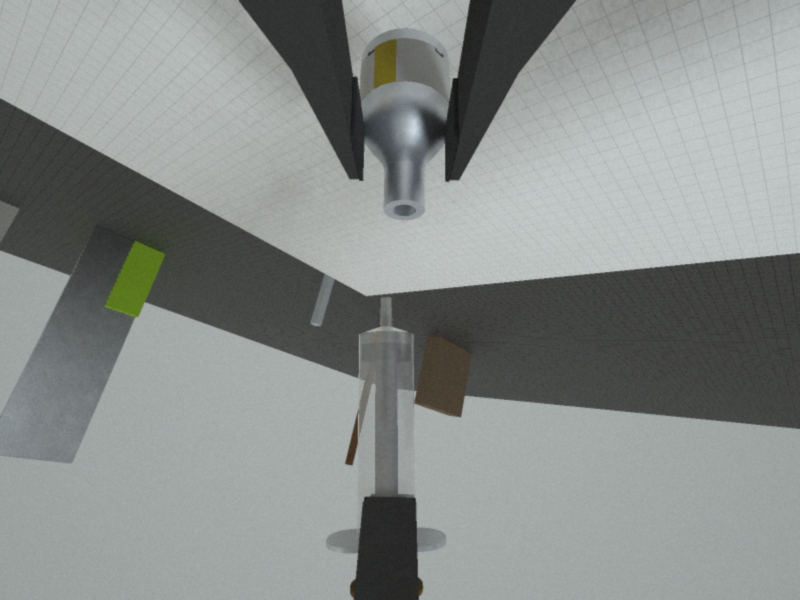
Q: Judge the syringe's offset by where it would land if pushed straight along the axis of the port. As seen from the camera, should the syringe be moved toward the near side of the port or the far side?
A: near

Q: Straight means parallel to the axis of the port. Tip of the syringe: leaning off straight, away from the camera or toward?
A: Toward

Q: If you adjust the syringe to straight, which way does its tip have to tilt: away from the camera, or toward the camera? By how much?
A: Away from the camera, 5 degrees

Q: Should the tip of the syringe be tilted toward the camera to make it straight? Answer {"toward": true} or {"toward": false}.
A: {"toward": false}

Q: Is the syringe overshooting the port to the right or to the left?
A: left
